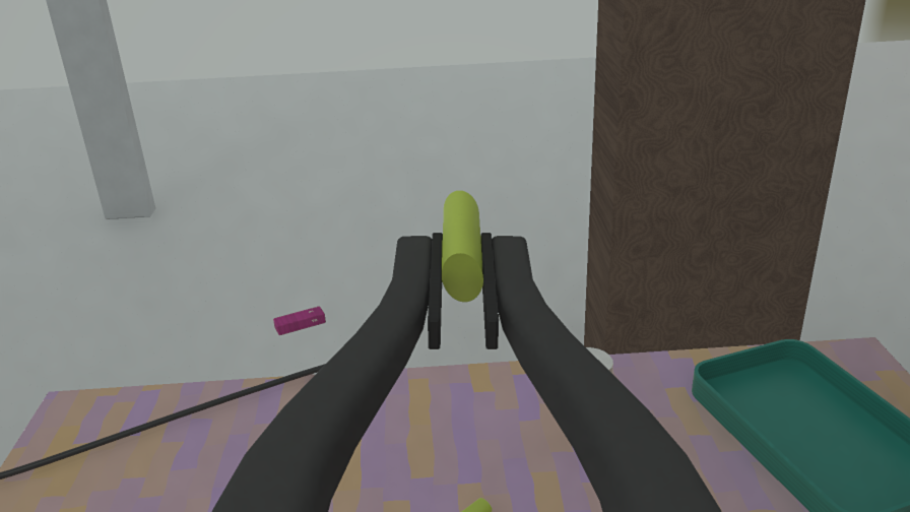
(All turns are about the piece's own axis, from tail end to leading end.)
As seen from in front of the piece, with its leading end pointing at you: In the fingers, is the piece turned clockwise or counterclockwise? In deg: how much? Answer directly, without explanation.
10° clockwise
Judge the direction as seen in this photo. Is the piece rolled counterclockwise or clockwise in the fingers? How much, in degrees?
10° counterclockwise
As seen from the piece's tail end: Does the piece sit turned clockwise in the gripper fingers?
No
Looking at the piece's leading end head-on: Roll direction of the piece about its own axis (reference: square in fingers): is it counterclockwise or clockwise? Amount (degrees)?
10° clockwise
